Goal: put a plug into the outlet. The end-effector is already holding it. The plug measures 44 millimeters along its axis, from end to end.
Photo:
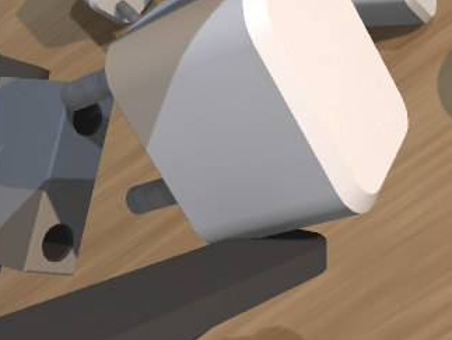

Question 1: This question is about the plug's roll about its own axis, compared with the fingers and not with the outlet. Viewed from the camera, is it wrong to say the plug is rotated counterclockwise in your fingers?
No
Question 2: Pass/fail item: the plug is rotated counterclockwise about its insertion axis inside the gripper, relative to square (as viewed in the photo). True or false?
True
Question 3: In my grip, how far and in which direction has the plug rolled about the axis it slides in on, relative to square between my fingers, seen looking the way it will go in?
23° counterclockwise
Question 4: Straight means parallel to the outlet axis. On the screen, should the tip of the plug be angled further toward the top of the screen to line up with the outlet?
Yes
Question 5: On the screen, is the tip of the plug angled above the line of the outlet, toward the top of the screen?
No
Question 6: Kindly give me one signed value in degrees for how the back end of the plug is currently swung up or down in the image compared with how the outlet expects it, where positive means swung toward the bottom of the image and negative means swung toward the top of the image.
-19°
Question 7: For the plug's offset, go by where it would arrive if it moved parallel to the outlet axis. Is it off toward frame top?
Yes
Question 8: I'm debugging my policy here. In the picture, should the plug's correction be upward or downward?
Downward
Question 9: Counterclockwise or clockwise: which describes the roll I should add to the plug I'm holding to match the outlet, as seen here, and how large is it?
Clockwise, 43°.
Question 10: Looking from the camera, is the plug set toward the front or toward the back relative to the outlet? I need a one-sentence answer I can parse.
It is set toward the back.
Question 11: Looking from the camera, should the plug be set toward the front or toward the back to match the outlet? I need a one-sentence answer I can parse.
It should be set toward the front.
